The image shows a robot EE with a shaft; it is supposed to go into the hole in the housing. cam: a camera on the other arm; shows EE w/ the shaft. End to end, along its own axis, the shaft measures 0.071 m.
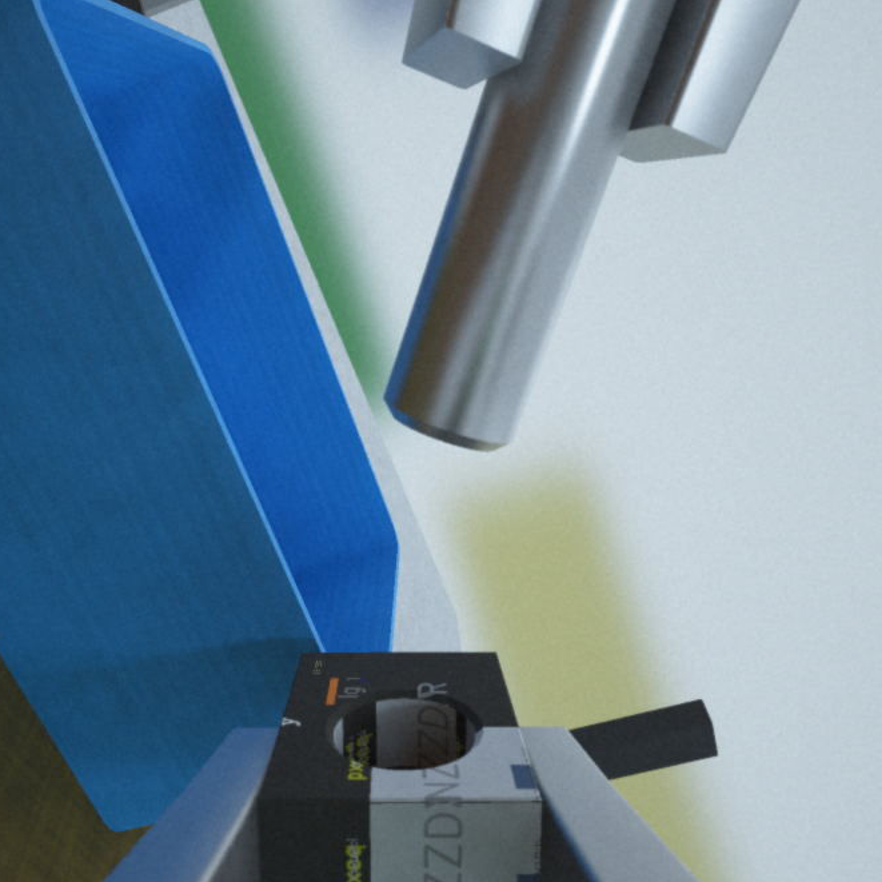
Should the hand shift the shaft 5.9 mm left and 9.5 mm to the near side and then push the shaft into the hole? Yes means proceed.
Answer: No. That move goes the wrong way. Tilt the shaft's rear end 18 degrees left and 4 degrees to the far side, pivoting on its tip. Shift the shaft 5.9 mm left and 9.5 mm to the far side. Then push it straight in.
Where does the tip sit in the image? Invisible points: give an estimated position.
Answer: x=443, y=431
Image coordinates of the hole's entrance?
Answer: x=404, y=725
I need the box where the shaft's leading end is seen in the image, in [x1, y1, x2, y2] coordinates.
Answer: [392, 412, 494, 452]
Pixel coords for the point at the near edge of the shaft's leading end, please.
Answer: x=444, y=442
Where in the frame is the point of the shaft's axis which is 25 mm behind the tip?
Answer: x=503, y=259
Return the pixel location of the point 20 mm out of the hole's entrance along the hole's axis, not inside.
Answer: x=404, y=609
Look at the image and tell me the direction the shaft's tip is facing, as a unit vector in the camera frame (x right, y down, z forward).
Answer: [-0.31, 0.93, 0.21]
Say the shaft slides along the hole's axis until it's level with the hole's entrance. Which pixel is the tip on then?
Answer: x=441, y=758
